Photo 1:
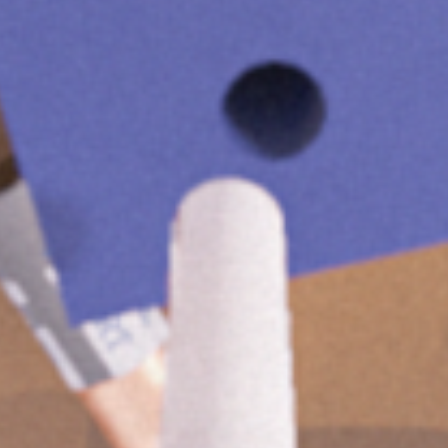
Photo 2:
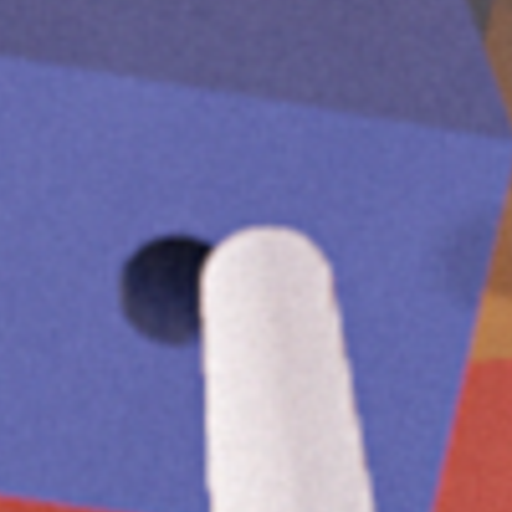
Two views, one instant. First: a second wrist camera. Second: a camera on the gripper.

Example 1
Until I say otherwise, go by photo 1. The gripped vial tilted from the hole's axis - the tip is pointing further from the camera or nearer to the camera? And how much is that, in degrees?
0°
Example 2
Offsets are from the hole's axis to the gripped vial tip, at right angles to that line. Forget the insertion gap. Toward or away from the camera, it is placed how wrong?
Too far away from the camera
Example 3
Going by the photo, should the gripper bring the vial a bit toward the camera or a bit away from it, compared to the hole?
A bit toward the camera, 8 mm.
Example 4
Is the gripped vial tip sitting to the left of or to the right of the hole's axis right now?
left
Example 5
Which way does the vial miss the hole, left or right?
left
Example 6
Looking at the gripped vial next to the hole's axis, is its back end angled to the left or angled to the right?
left
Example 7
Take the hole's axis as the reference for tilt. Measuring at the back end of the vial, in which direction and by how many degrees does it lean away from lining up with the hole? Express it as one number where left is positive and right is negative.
+2°
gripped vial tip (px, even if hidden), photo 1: (227, 226)
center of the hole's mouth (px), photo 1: (273, 111)
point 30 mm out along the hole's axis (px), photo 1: (287, 214)
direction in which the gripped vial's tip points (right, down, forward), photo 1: [0.04, -0.43, 0.90]
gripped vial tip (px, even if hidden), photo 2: (267, 283)
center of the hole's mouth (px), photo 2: (178, 291)
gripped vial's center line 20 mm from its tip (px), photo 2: (277, 379)
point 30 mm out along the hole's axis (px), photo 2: (169, 433)
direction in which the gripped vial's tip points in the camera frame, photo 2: [-0.05, -0.41, 0.91]
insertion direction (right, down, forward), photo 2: [-0.02, -0.41, 0.91]
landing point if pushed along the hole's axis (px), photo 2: (265, 233)
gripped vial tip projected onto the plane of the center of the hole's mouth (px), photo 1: (225, 185)
